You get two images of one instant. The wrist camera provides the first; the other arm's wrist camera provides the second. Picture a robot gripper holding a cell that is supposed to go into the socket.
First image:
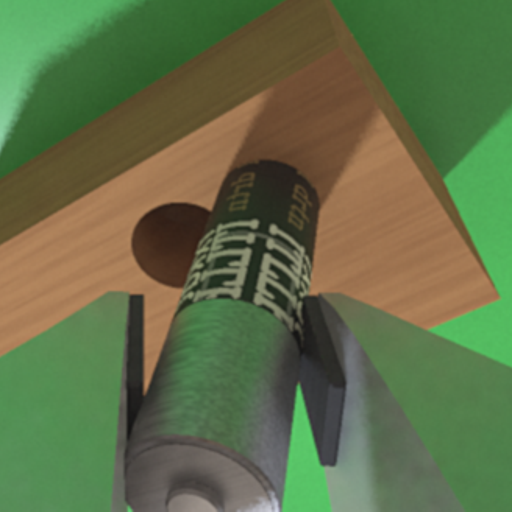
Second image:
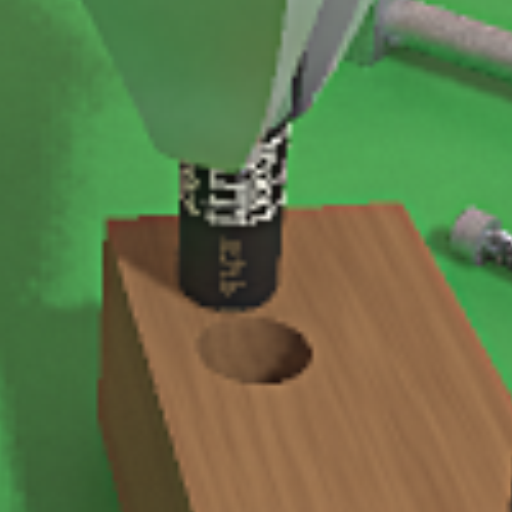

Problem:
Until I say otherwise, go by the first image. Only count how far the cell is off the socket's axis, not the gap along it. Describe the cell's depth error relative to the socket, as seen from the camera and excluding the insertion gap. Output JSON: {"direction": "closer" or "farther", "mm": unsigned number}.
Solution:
{"direction": "closer", "mm": 9.2}

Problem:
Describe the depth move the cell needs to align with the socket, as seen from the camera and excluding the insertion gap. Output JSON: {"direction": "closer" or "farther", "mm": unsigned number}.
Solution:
{"direction": "farther", "mm": 9.2}

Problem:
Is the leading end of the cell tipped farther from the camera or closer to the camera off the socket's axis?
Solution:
Closer

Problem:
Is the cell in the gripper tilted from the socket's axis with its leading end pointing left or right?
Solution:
Right

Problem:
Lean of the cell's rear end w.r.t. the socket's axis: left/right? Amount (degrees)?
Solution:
Left, 8.0°
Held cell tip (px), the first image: (268, 202)
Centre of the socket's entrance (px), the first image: (182, 246)
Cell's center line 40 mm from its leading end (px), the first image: (217, 412)
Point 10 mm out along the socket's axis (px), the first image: (176, 286)
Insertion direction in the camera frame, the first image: [0.14, -0.42, 0.90]
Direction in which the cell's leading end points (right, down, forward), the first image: [0.28, -0.44, 0.86]
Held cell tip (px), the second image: (227, 280)
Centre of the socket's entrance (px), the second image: (254, 349)
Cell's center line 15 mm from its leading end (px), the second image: (231, 198)
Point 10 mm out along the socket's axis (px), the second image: (259, 288)
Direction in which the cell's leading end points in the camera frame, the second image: [0.03, 0.82, 0.58]
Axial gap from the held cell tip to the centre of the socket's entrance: 1.1 mm
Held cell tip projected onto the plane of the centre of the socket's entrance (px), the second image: (227, 286)
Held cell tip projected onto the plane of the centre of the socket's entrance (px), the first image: (268, 198)
